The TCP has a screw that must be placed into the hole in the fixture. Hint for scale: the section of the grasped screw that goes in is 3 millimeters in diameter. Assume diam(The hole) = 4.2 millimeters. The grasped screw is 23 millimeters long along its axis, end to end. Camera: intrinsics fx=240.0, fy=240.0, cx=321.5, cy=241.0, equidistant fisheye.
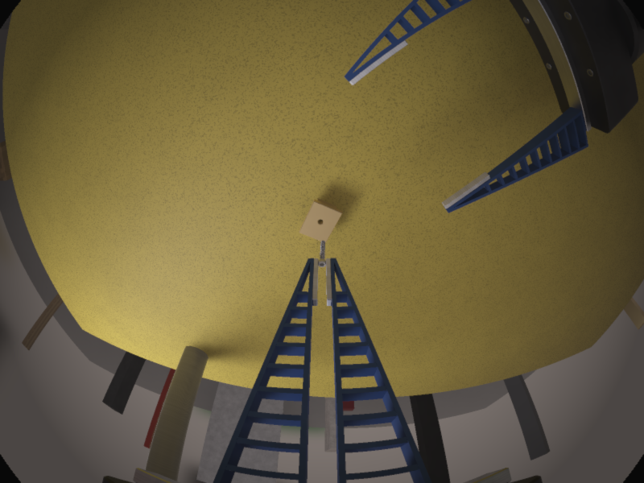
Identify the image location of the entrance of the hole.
[320, 222]

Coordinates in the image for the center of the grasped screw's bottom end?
[323, 242]

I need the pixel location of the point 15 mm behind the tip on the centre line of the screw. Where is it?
[322, 255]

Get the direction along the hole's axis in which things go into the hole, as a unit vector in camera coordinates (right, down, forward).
[0.01, -0.54, 0.84]

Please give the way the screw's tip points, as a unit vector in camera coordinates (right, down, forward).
[0.03, -0.55, 0.83]

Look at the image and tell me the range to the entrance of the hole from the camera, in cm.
19.3 cm

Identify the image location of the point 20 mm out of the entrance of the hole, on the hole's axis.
[320, 234]

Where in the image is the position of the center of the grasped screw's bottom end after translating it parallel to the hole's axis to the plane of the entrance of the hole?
[323, 216]

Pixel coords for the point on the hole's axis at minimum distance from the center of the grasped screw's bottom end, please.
[319, 248]

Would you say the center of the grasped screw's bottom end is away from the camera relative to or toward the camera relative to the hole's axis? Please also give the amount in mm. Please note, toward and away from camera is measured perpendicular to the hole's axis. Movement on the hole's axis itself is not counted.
5.5 mm toward

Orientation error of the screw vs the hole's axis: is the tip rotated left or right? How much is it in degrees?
1° right
